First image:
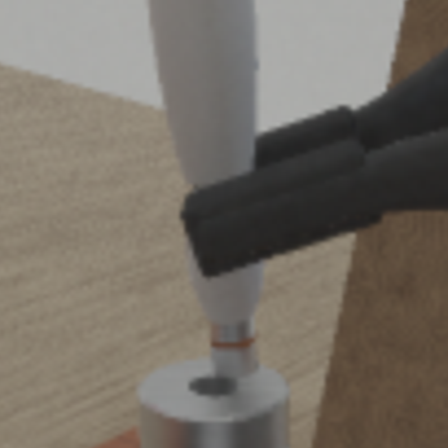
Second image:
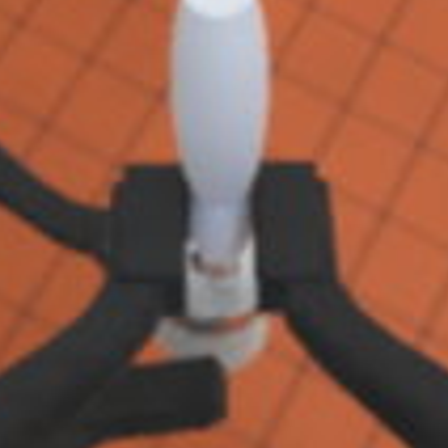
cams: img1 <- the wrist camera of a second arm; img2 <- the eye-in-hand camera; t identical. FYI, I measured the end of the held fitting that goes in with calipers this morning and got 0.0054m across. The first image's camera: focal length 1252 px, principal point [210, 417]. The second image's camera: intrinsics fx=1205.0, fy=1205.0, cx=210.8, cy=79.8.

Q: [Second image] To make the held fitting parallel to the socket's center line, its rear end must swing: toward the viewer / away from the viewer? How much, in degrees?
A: toward, 5°
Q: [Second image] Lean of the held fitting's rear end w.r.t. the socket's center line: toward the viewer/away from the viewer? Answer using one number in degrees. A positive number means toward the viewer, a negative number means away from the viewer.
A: -5
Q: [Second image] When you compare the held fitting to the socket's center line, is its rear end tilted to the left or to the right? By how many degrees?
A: left, 1°
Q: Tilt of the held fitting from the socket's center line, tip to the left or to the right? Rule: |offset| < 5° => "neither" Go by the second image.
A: neither
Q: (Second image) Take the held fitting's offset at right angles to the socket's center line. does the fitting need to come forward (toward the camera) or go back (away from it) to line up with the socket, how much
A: back, 2.5 mm
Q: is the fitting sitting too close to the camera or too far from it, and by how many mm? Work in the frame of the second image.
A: too close to the camera, 2.5 mm
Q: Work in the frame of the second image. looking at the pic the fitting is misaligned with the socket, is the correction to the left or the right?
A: to the left
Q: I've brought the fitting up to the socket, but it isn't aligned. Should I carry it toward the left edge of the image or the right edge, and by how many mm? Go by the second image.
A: The left edge, 1.3 mm
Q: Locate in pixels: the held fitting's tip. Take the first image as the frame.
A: [236, 370]
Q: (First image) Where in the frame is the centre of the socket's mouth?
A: [213, 386]
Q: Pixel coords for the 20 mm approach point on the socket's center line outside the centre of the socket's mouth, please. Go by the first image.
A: [212, 219]
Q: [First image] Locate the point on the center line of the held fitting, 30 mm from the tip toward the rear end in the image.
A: [211, 112]
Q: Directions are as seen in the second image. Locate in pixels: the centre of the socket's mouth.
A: [211, 259]
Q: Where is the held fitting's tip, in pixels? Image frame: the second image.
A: [221, 271]
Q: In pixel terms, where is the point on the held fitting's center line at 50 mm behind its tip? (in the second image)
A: [219, 43]
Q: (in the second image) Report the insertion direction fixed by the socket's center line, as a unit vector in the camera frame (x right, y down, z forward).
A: [0.00, 0.54, 0.84]
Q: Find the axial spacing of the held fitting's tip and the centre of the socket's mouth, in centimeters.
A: 0.15 cm
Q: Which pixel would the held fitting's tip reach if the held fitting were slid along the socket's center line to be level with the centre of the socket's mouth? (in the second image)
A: [220, 276]
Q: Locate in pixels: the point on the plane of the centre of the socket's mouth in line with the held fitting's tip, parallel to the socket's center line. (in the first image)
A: [236, 381]
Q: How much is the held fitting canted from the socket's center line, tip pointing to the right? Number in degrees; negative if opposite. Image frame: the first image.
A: 5
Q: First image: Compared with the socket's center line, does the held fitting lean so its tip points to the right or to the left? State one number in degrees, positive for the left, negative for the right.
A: -5
